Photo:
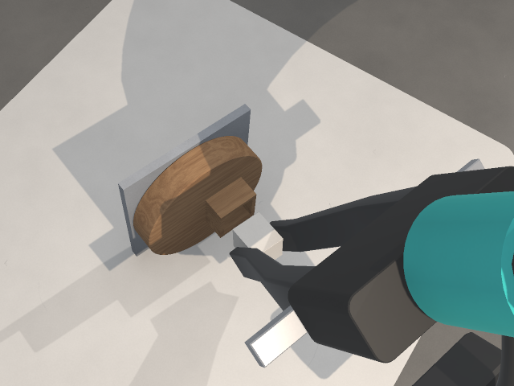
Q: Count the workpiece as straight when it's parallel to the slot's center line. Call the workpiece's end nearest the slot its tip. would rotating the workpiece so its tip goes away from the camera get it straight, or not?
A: no

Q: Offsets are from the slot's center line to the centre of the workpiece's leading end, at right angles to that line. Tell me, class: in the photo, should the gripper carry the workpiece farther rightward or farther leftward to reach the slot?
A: It should carry it farther rightward.

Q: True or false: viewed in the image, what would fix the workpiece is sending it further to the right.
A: True
